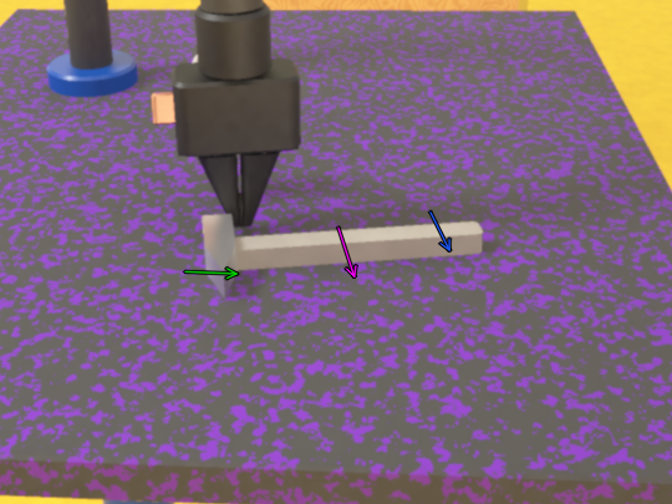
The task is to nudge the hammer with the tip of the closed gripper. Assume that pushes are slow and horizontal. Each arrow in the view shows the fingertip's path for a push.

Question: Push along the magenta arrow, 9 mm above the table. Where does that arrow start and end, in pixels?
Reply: From (338, 227) to (354, 276)

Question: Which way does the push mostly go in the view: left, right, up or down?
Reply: down

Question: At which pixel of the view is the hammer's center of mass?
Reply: (237, 249)

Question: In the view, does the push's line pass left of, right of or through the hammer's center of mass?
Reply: Right of it

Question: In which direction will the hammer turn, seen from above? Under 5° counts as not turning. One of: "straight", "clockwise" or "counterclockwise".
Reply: clockwise
